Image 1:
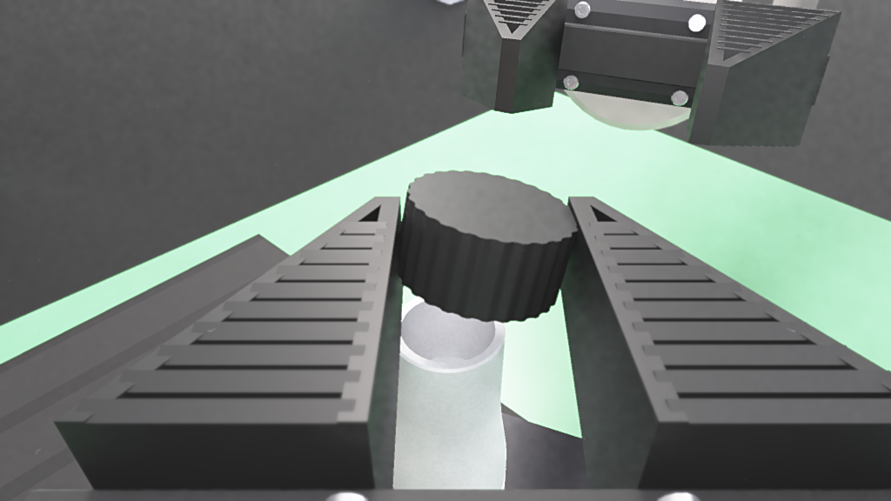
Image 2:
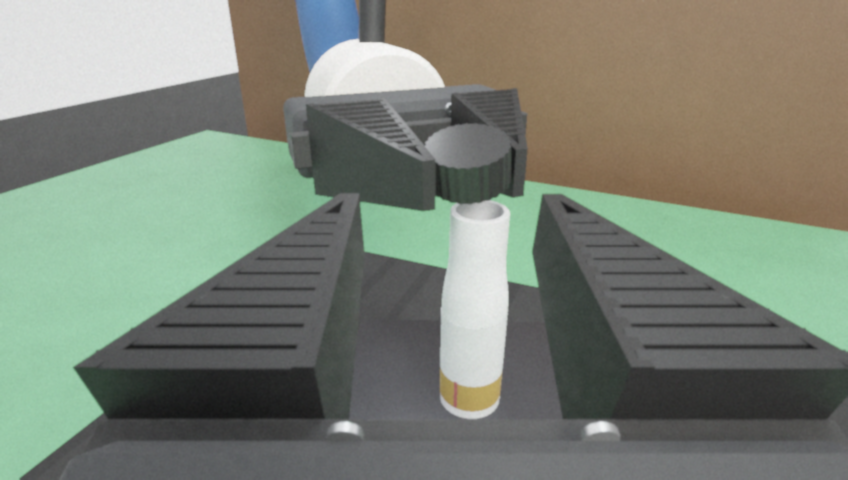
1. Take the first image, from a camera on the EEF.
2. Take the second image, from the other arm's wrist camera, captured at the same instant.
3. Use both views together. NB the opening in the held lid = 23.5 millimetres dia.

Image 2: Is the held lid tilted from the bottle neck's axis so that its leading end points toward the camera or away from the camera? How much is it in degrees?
Away, 14°
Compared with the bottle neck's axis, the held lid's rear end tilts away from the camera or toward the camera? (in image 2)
Toward
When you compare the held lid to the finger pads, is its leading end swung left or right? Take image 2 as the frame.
Right
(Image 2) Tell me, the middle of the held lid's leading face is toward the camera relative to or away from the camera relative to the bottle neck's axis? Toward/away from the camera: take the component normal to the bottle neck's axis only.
Toward
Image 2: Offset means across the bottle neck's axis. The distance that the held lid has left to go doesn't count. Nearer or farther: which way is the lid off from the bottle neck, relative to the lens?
Nearer
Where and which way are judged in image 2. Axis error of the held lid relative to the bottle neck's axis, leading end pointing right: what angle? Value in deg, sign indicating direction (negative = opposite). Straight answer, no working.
4
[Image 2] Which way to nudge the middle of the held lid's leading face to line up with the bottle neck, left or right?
Right
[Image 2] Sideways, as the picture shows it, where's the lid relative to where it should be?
Too far left
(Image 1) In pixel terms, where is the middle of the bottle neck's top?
(447, 327)
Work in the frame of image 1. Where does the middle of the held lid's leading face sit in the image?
(476, 276)
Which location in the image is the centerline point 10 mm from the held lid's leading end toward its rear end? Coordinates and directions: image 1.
(488, 226)
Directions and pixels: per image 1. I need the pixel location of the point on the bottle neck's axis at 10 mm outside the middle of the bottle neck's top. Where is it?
(448, 287)
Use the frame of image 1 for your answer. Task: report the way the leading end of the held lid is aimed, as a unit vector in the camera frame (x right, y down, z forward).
[-0.18, 0.88, 0.44]
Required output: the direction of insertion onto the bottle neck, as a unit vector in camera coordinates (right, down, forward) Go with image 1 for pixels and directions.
[0.00, 0.79, 0.61]
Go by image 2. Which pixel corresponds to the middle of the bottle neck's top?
(479, 210)
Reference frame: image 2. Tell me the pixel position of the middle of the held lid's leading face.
(468, 179)
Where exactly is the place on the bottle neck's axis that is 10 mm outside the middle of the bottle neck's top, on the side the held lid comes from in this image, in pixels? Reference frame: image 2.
(481, 185)
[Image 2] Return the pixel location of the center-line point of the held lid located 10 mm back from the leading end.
(467, 155)
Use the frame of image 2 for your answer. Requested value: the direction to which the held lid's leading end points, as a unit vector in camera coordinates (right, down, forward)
[0.10, 0.76, 0.64]
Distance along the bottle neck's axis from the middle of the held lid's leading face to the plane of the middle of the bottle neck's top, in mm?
13 mm
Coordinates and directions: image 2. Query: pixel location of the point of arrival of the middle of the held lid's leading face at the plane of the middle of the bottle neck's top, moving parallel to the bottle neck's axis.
(467, 212)
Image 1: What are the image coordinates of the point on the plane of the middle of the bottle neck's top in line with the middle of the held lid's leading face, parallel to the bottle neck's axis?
(474, 327)
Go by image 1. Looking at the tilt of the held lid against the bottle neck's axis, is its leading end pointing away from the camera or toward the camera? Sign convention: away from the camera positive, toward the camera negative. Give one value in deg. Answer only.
-11
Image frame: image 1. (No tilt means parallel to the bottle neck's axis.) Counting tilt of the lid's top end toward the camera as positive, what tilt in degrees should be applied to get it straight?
11°
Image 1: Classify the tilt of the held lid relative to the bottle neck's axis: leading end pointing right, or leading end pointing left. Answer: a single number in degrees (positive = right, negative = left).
-10
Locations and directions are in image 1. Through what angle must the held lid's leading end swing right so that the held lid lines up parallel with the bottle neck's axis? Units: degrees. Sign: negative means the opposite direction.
10
